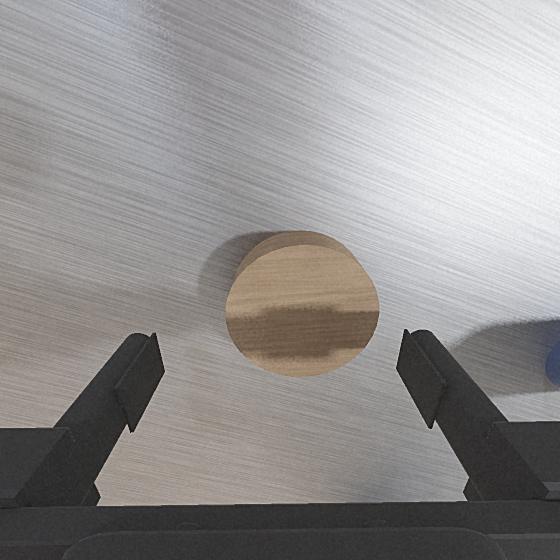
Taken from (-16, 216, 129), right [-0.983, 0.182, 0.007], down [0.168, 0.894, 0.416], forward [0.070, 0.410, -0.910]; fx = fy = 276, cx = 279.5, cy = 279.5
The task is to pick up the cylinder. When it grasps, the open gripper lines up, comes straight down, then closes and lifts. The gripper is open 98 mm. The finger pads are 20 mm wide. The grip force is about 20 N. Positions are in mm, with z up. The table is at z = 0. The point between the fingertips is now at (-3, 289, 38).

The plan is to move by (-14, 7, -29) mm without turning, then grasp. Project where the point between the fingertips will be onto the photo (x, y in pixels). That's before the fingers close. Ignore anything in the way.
(308, 319)

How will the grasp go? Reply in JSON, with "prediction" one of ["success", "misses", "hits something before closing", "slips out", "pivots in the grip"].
{"prediction": "success"}

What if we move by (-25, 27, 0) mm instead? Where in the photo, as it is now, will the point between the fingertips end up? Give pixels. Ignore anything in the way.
(347, 389)

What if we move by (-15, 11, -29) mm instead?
(311, 328)
